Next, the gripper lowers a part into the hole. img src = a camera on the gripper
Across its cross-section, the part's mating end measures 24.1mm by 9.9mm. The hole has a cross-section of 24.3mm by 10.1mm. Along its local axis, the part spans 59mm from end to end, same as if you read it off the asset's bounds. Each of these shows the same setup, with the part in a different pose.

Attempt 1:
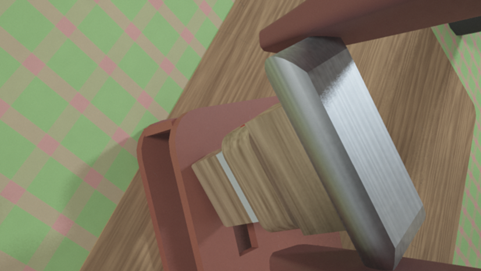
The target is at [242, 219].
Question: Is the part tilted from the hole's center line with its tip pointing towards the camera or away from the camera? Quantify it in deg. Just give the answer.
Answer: Away, 2°
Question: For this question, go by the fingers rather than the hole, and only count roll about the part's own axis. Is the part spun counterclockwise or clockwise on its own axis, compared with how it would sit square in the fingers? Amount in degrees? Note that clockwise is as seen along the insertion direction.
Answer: Counterclockwise, 23°
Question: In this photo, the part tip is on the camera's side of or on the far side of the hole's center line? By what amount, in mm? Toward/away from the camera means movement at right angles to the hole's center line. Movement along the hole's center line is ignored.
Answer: Camera's side, 13.0 mm
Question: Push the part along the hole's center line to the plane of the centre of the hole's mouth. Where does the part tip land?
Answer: [213, 190]

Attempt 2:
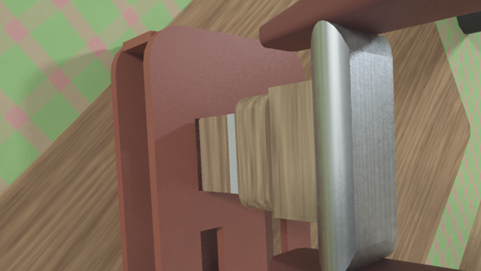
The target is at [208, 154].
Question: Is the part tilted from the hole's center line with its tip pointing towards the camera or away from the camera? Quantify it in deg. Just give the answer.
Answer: 0°
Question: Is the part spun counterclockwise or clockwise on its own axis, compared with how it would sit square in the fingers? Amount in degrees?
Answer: 0°
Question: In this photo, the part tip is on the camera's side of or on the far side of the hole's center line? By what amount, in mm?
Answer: 0.0 mm
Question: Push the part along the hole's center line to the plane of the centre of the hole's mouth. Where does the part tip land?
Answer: [208, 154]
